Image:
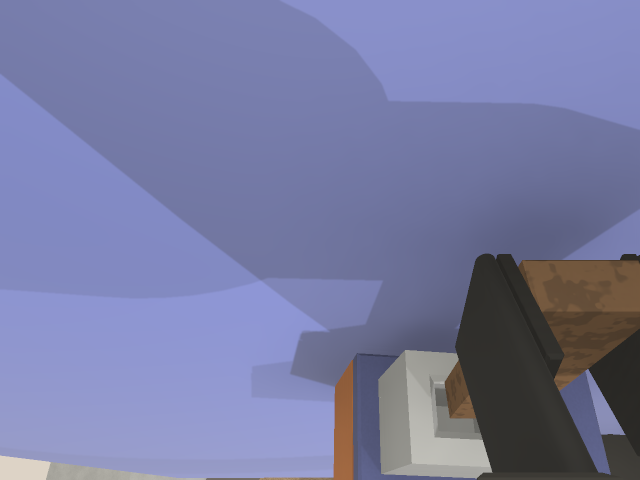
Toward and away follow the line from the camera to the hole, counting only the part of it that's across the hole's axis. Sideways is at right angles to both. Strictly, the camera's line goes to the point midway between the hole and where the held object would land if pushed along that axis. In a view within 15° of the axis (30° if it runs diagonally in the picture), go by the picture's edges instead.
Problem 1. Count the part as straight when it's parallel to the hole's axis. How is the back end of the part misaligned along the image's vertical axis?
Tilted up
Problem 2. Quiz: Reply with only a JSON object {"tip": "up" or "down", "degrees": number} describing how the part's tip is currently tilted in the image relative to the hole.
{"tip": "down", "degrees": 7}
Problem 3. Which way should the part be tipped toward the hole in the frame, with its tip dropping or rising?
rising
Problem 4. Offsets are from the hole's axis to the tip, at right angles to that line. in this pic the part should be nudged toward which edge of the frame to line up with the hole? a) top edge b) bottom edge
b
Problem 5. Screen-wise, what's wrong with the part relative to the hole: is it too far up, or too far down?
It's too far up on the screen.
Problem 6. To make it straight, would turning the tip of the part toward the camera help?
Yes
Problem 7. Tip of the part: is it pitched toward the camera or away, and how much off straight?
Away, 4°
